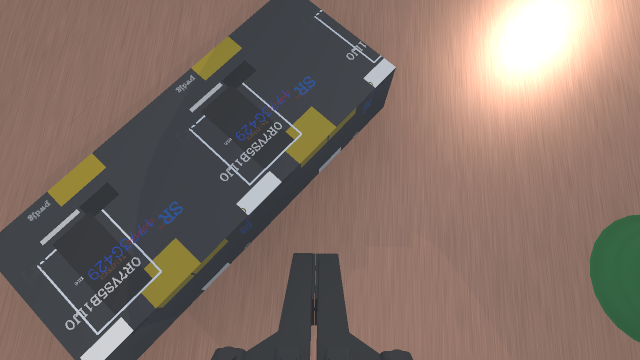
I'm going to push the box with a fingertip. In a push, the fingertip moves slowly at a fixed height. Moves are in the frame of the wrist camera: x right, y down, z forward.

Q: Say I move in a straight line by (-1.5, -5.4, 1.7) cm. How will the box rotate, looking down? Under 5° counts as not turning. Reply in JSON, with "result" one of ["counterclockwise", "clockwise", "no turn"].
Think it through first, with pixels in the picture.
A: The push goes from (315, 266) to (276, 116).
In the picture, it goes mostly up.
The center of mass is at (213, 166). Projected to the push's height, it's at (208, 159).
The push's line passes right of the center of mass.
Pushing up, right of the center of mass, turns it counterclockwise.
Answer: {"result": "counterclockwise"}
